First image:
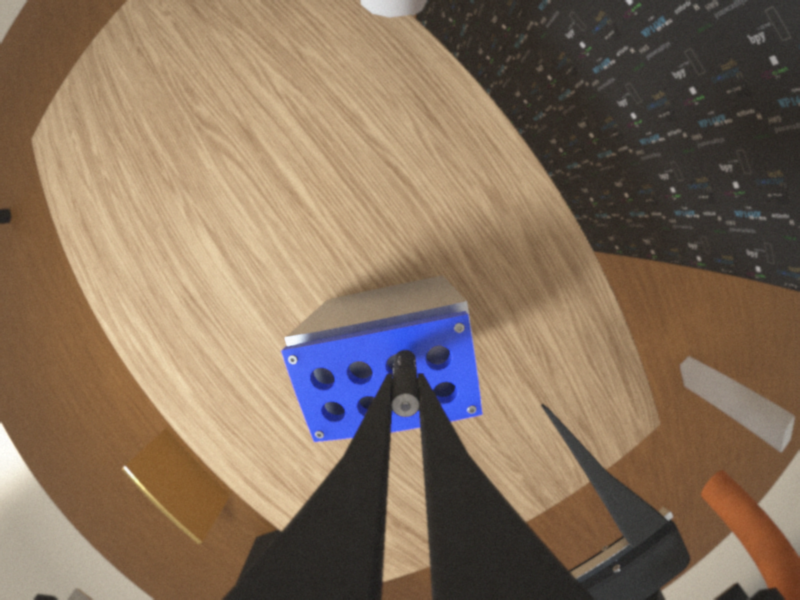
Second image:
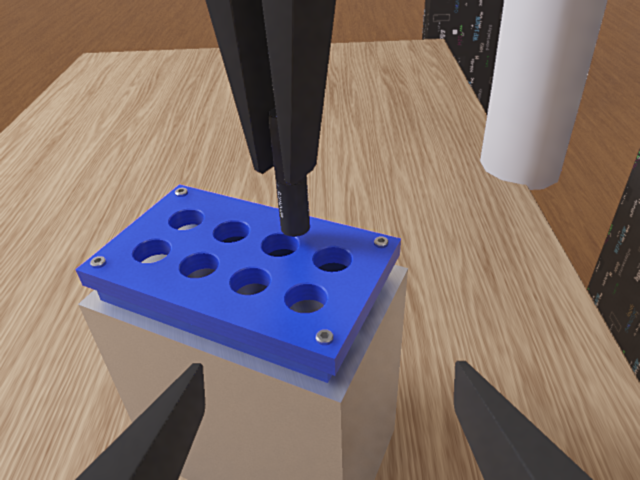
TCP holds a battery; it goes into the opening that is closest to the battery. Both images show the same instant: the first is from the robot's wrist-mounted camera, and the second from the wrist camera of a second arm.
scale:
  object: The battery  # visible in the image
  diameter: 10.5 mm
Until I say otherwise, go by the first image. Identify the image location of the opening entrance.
[399, 366]
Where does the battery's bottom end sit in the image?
[405, 359]
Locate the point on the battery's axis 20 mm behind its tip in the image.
[405, 377]
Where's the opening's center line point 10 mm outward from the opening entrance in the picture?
[398, 374]
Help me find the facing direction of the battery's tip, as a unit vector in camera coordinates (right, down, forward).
[0.01, -0.20, 0.98]
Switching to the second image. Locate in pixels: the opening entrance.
[280, 244]
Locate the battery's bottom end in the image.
[295, 228]
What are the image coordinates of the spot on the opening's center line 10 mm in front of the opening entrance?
[277, 221]
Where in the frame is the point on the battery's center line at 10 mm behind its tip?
[293, 205]
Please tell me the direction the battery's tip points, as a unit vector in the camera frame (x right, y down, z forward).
[0.04, 0.78, 0.62]
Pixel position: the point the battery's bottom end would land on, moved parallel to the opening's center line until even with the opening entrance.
[296, 239]
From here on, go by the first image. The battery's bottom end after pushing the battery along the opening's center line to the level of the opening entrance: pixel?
[404, 355]
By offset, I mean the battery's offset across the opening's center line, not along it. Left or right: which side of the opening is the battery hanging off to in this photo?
right
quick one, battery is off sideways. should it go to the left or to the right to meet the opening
to the left
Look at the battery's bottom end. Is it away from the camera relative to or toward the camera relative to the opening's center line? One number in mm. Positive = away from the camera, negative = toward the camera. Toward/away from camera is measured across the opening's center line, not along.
-5.6
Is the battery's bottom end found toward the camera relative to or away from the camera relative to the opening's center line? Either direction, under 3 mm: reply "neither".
toward
